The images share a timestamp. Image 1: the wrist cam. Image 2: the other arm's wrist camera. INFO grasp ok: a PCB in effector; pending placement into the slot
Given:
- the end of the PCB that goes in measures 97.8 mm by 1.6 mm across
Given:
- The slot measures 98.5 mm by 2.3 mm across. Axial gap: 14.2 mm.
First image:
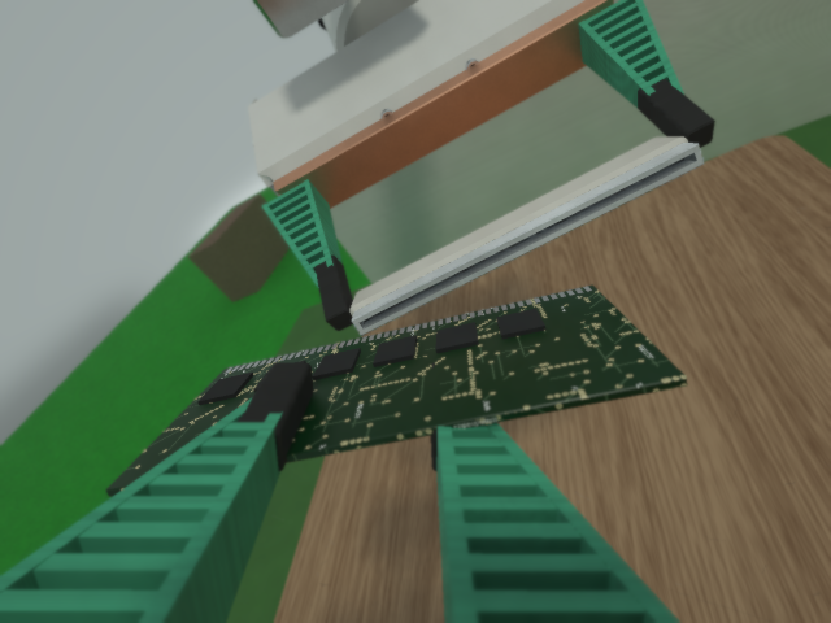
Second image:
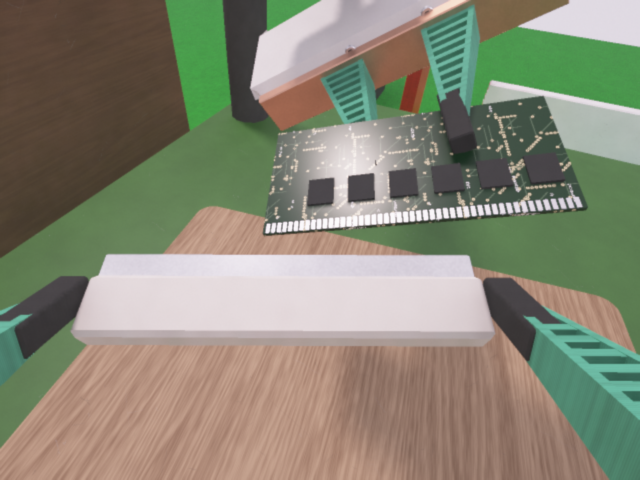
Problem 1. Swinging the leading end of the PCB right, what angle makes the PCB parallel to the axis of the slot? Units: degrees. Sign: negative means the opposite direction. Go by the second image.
3
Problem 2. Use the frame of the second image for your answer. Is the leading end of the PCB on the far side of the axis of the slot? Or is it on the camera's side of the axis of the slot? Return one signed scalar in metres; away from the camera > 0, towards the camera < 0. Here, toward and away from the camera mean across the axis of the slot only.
0.005
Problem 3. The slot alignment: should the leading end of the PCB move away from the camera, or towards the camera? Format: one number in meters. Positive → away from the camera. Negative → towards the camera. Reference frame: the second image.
-0.005
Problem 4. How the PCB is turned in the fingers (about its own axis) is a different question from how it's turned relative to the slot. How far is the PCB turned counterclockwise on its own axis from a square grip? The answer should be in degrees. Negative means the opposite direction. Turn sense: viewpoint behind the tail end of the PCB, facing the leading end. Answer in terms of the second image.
15
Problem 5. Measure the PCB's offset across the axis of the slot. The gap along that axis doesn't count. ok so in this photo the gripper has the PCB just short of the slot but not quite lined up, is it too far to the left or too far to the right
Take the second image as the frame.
too far to the right
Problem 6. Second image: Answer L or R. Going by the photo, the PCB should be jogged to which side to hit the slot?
L
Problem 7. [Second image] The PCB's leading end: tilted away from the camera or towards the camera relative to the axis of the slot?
away
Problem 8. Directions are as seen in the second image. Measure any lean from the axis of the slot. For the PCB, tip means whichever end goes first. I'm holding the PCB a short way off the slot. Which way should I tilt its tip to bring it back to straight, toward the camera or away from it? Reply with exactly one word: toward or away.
toward
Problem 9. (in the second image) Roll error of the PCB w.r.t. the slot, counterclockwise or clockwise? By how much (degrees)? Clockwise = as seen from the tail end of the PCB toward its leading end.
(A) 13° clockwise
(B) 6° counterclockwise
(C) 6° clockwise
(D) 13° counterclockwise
A
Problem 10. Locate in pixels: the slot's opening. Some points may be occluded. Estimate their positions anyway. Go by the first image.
(518, 246)
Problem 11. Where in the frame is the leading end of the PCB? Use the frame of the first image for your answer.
(399, 331)
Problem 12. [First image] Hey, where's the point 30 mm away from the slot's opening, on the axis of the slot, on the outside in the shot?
(546, 276)
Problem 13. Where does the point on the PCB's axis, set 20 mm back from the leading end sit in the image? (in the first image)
(390, 365)
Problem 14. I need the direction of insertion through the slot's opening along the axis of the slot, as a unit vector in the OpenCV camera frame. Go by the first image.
[0.00, -0.34, 0.94]
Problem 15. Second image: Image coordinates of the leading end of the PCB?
(409, 223)
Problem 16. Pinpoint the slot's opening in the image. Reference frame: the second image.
(288, 259)
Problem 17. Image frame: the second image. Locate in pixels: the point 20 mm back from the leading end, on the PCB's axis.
(405, 174)
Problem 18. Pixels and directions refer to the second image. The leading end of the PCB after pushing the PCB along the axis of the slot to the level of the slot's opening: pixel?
(416, 263)
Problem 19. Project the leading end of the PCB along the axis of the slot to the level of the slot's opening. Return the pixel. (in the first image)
(401, 312)
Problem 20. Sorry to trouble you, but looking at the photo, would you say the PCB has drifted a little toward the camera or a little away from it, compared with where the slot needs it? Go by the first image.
away
